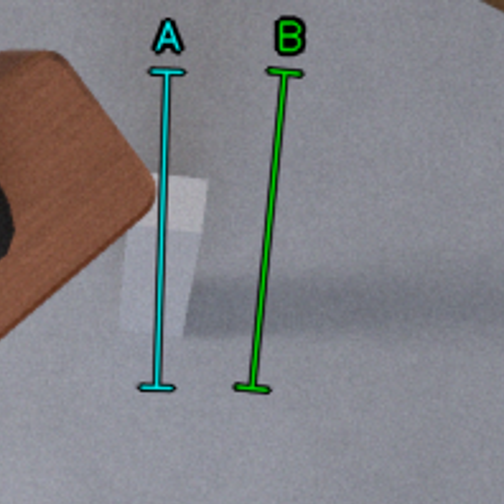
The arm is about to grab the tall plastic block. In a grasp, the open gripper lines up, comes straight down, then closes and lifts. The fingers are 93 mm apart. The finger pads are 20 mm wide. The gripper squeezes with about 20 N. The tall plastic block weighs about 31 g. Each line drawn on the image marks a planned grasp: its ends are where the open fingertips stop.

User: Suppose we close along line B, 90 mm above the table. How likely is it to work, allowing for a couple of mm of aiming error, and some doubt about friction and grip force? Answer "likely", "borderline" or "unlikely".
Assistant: unlikely
